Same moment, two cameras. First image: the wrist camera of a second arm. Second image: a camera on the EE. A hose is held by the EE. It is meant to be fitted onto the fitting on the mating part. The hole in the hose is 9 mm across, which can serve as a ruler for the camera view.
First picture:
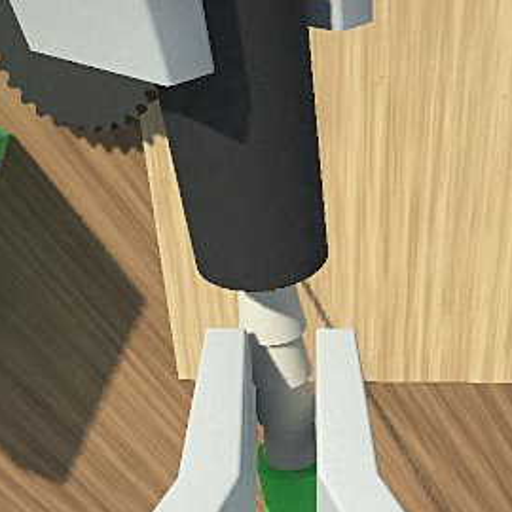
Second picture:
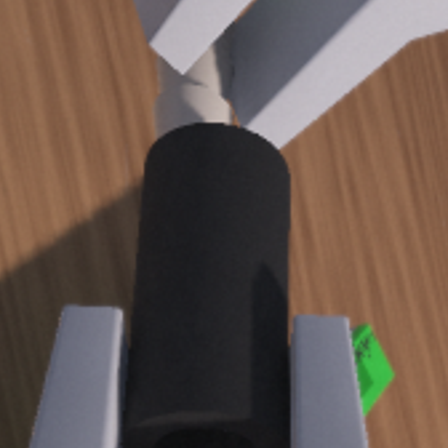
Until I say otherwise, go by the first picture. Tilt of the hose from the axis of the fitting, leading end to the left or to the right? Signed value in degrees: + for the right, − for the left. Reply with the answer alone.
0
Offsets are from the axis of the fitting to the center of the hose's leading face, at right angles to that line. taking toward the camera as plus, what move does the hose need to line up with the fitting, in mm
-5.1 mm
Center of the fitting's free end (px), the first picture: (265, 279)
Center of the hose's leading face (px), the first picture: (263, 259)
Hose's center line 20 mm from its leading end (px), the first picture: (231, 56)
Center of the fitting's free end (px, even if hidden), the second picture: (190, 162)
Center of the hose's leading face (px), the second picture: (217, 174)
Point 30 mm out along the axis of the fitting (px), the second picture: (176, 412)
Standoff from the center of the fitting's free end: 5.1 mm
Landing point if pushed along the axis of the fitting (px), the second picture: (219, 136)
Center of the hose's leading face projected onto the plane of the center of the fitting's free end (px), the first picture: (269, 300)
